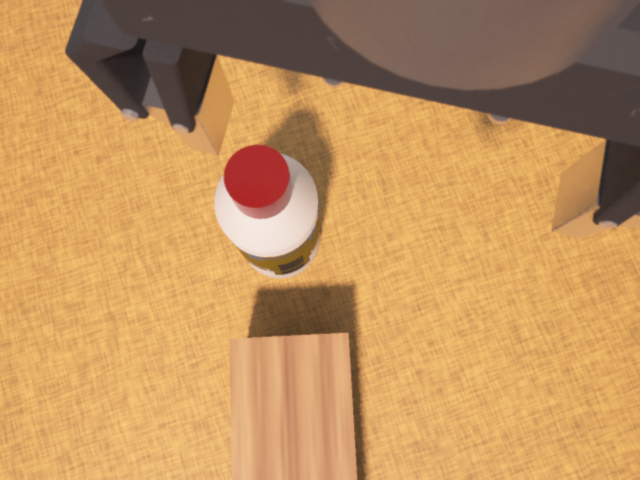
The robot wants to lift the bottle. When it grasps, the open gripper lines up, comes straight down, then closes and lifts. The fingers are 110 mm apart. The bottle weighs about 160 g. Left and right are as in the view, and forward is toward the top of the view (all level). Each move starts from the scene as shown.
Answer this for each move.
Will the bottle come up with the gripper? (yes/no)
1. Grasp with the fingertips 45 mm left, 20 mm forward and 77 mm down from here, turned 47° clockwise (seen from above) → yes
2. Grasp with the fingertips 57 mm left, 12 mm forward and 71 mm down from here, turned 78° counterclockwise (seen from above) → yes
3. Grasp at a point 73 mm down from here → no
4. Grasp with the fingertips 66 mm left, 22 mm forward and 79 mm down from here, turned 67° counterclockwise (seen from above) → no
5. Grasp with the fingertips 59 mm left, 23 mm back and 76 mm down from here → no
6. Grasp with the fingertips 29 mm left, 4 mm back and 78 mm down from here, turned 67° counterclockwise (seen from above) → no
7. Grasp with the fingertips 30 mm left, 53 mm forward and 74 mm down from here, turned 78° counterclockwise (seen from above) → no
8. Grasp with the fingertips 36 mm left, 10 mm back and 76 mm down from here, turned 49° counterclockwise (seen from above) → no
